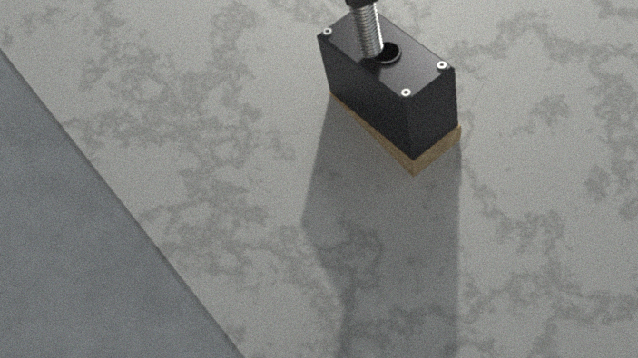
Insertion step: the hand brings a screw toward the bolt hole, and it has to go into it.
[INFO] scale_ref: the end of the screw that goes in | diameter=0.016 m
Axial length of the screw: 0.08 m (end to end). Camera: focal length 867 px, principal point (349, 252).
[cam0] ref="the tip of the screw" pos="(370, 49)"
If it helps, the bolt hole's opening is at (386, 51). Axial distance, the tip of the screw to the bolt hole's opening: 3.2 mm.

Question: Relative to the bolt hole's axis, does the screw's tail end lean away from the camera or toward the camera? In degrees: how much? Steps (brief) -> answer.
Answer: Leading end at (370, 49)
30 mm back along its center line: (363, 11)
If it were straight, that would be at (364, 13)
The difference has a component of 1.9 px away from the camera
At about 1.21 px/mm, that's 1.9 / 1.21 = 1.6 mm
Its tail end leans asin(1.6 / 30) = 3° that way, so its leading end points toward the camera
So: Away, 3°
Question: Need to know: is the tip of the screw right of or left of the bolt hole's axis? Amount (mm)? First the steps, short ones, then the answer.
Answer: Leading end at (370, 49), bolt hole at (386, 51)
Gap along the axis ≈ 3.2 mm
Pushed straight in, it lands at (370, 53)
Its miss has a component of 15.1 px left
Scale that way ≈ 1.62 px/mm
Offset = 15.1 / 1.62 = 9.3 mm
So: Left, 9.3 mm
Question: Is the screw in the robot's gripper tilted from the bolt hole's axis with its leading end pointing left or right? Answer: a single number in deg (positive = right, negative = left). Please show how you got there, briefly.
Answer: Leading end at (370, 49)
30 mm back along its center line: (363, 11)
If it were straight, that would be at (364, 13)
The difference has a component of 0.5 px left
At about 1.71 px/mm, that's 0.5 / 1.71 = 0.3 mm
Its tail end leans asin(0.3 / 30) = 1° that way, so its leading end points right
So: 1
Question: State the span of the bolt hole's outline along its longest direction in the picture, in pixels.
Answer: 27 px
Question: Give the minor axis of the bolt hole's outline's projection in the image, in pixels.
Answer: 20 px
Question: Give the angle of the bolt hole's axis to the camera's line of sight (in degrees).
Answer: 44°
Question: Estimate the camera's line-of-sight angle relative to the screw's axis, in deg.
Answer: 47°
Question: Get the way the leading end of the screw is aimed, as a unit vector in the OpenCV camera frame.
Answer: [0.16, 0.55, 0.82]
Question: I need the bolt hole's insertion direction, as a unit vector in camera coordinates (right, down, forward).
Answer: [0.14, 0.51, 0.85]
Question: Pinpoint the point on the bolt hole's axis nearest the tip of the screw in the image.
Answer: (385, 48)
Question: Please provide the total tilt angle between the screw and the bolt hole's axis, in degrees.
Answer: 3°
